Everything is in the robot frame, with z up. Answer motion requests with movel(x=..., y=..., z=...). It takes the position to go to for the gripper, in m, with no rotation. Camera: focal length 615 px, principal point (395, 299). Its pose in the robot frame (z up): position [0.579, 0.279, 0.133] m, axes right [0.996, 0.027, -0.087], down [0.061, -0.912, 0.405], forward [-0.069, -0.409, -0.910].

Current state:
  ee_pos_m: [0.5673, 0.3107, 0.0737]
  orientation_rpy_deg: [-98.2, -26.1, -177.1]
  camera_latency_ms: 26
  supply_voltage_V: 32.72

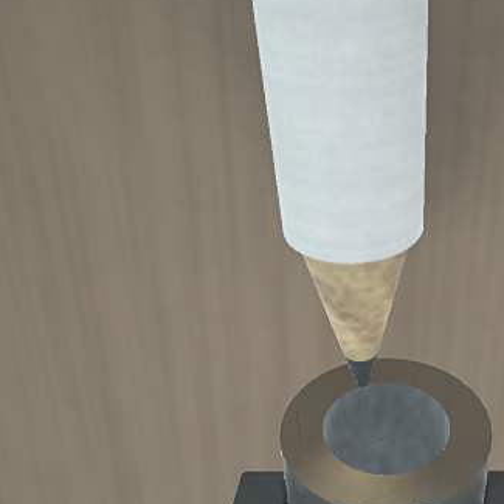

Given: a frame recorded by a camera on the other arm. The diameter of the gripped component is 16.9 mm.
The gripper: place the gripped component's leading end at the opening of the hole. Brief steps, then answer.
Now at [0.5673, 0.3107, 0.0737]
Move by [0.0043, -0.0023, 0.0066]
x: 0.5673 + 0.0043 = 0.5716
y: 0.3107 - 0.0023 = 0.3084
z: 0.0737 + 0.0066 = 0.0803
Answer: movel(x=0.5716, y=0.3084, z=0.0803)

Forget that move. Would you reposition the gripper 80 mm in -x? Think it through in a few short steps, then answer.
Now at [0.5673, 0.3107, 0.0737]
Move by [-0.0800, 0.0000, 0.0000]
x: 0.5673 - 0.0800 = 0.4873
y: 0.3107 + 0.0000 = 0.3107
z: 0.0737 + 0.0000 = 0.0737
Answer: movel(x=0.4873, y=0.3107, z=0.0737)
